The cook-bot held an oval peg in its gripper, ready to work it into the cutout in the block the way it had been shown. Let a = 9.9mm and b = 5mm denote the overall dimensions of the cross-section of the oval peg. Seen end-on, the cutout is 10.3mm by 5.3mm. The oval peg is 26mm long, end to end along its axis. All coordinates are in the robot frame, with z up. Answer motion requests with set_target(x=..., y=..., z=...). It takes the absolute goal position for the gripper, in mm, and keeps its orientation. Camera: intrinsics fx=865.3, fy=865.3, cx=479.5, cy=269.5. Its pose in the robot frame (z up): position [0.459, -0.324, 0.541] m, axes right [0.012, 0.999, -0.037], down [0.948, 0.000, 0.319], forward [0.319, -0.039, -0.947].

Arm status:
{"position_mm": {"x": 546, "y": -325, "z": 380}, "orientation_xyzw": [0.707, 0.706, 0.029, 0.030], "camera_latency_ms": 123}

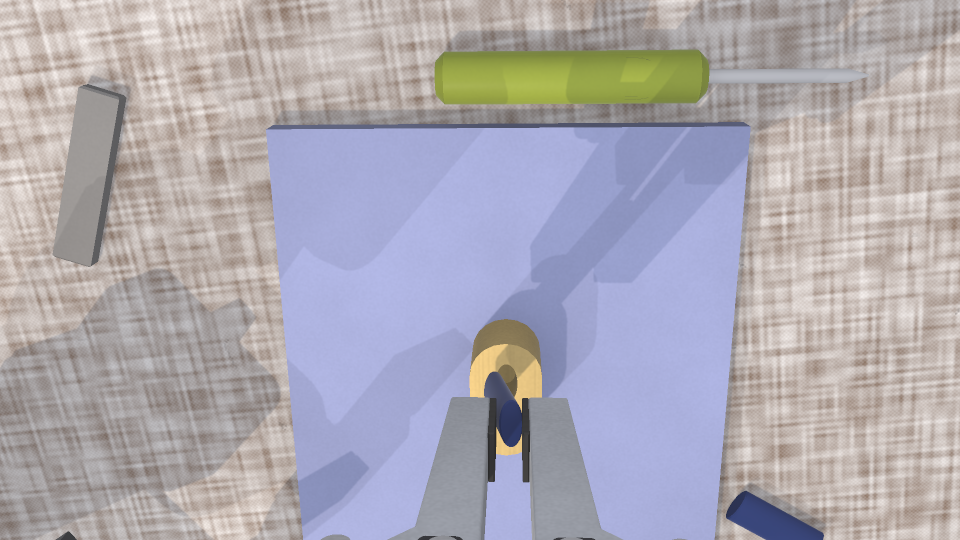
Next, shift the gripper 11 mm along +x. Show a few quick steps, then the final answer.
Now at {"x": 546, "y": -325, "z": 380}
Move by {"x": 11, "y": 0, "z": 0}
x: 546 + 11 = 557
y: -325 + 0 = -325
z: 380 + 0 = 380
Final answer: set_target(x=557, y=-325, z=380)
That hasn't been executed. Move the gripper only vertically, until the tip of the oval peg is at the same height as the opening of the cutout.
set_target(x=546, y=-325, z=375)
